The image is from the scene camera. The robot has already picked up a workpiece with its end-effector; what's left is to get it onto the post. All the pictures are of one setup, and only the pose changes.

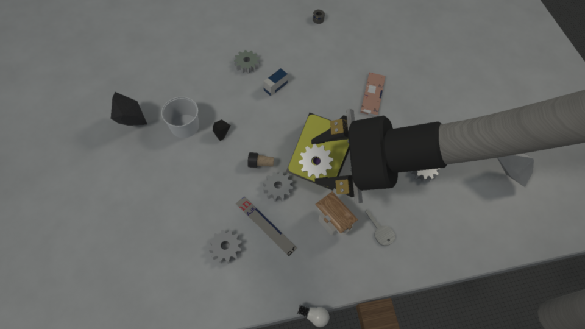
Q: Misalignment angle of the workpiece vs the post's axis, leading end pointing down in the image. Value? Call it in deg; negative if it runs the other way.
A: 1

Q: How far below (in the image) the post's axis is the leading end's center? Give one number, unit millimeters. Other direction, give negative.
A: 1.5
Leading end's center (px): [316, 161]

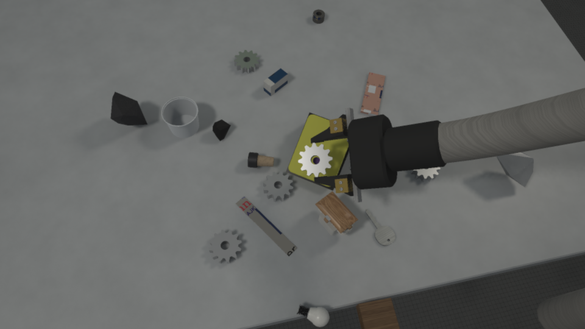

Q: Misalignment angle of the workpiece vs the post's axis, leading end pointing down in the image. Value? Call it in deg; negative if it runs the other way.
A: 0

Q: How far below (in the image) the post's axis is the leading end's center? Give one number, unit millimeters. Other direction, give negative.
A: 0.0
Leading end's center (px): [315, 160]

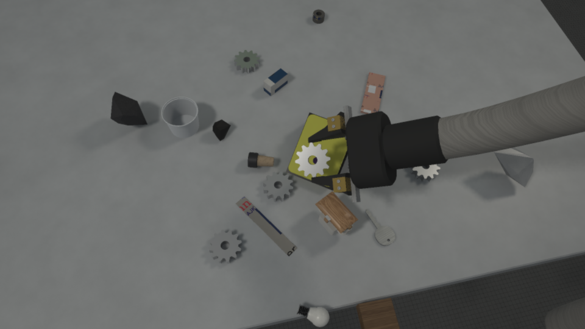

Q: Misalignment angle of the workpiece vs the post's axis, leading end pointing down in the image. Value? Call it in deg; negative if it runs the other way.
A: -5

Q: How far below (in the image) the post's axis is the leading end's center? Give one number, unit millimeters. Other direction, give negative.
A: 0.2
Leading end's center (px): [313, 159]

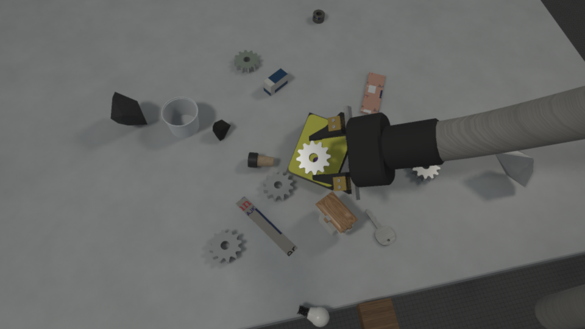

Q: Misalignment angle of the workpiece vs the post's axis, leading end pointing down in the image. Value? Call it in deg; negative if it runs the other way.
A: 1

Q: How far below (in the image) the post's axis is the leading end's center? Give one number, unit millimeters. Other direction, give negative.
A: -2.7
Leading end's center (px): [314, 158]

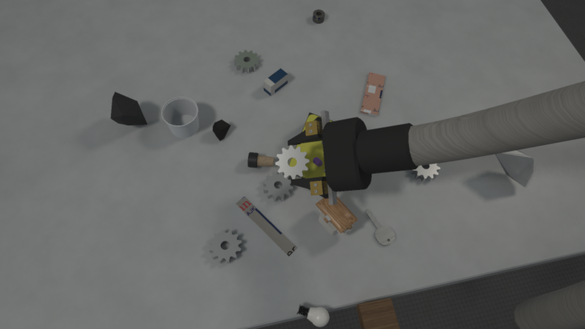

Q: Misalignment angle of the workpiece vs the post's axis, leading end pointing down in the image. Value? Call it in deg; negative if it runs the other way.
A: -2

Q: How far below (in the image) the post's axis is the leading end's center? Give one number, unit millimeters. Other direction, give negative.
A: 2.6
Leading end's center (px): [292, 162]
